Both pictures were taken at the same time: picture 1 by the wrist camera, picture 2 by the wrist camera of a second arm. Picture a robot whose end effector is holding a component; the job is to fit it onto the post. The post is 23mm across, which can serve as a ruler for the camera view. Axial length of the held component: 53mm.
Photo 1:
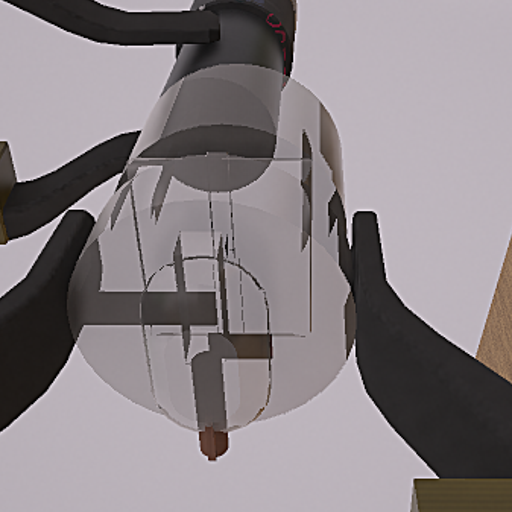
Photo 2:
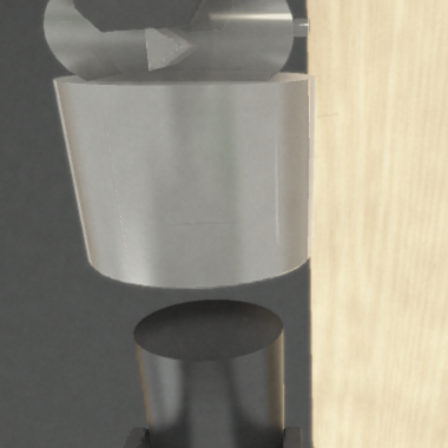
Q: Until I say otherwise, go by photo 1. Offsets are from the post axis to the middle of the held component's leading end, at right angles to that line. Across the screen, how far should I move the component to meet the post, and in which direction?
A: 5.8 mm to the left

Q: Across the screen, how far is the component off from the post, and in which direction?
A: 5.8 mm to the right

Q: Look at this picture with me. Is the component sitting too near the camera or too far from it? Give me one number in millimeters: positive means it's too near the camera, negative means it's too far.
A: +2.3 mm

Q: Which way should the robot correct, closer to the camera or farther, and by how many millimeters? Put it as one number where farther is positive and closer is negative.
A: +2.3 mm
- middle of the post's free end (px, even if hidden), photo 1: (213, 137)
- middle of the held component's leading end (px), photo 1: (242, 159)
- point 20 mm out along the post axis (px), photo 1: (198, 192)
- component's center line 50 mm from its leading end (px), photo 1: (206, 360)
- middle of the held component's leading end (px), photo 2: (203, 250)
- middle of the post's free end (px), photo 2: (209, 326)
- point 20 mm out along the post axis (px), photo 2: (197, 190)
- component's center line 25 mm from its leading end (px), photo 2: (186, 58)
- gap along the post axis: 10.0 mm
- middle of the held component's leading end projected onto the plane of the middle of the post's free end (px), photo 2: (208, 311)
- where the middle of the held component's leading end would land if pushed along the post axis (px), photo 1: (246, 133)
